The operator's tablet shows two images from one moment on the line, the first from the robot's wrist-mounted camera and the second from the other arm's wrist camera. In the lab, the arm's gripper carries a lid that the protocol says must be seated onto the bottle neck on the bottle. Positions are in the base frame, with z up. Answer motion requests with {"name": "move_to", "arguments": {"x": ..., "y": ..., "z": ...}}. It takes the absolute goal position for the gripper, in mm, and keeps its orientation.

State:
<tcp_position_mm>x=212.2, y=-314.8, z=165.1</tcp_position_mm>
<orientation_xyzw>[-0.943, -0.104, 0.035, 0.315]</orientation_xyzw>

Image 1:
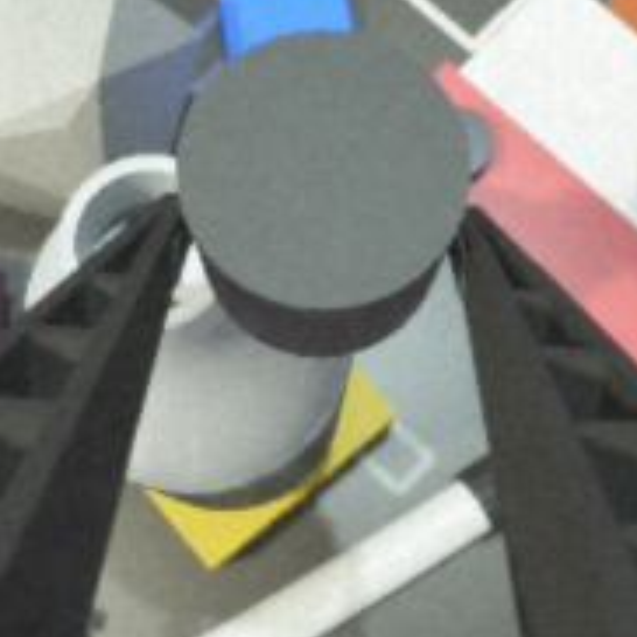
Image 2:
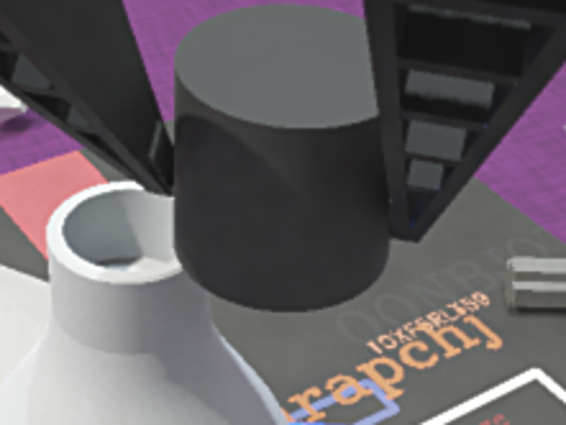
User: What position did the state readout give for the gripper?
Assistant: x=212.2, y=-314.8, z=165.1

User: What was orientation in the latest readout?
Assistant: [-0.943, -0.104, 0.035, 0.315]

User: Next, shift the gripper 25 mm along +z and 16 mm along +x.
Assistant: {"name": "move_to", "arguments": {"x": 228.2, "y": -314.8, "z": 190.1}}
